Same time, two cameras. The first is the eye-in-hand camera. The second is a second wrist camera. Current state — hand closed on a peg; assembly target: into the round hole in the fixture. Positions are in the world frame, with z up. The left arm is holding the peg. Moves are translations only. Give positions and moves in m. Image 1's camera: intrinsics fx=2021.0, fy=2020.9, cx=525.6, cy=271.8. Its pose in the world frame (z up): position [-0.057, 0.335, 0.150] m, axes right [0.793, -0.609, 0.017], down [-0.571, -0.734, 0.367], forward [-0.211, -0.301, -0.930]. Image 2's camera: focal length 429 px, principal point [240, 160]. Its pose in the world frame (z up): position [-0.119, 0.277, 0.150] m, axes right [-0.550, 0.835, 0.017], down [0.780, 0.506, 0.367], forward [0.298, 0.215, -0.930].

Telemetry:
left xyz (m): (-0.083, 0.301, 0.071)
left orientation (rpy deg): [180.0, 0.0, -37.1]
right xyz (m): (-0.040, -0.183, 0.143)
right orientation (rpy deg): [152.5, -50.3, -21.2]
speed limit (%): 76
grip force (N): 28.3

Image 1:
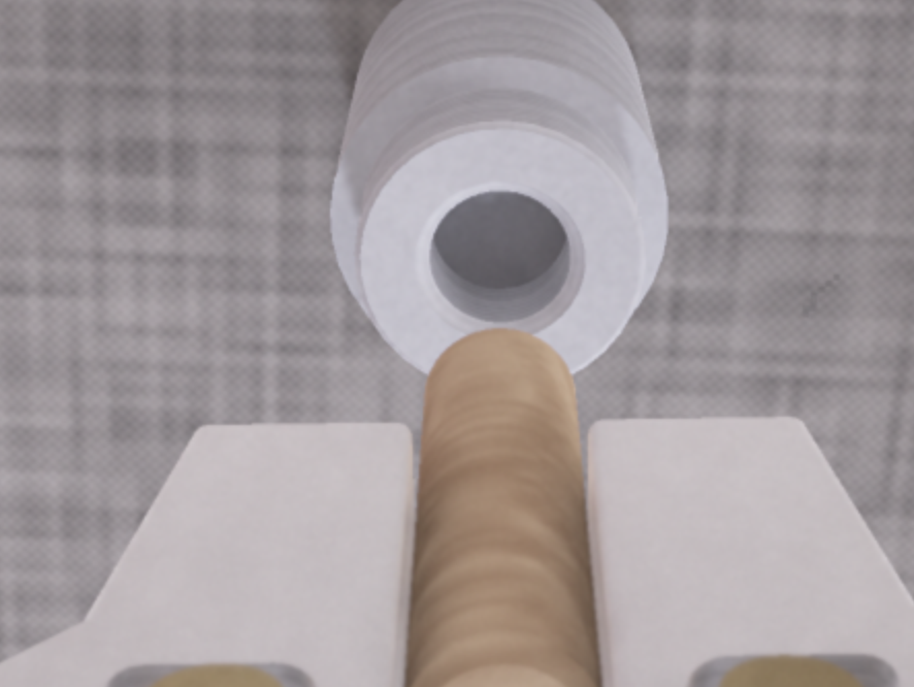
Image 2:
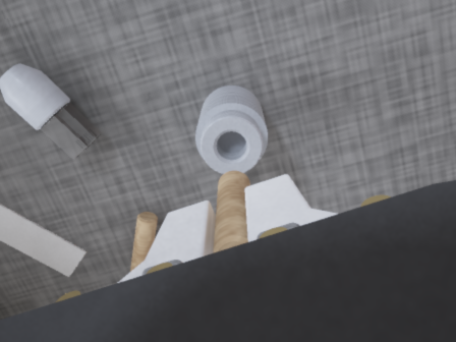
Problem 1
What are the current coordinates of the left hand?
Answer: (-0.083, 0.301, 0.071)
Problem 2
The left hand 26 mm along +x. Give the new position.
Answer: (-0.057, 0.301, 0.071)
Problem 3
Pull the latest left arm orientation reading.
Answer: [180.0, 0.0, -37.1]
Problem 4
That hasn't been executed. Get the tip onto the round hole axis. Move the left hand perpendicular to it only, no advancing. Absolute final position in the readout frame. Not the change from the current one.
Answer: (-0.084, 0.300, 0.071)
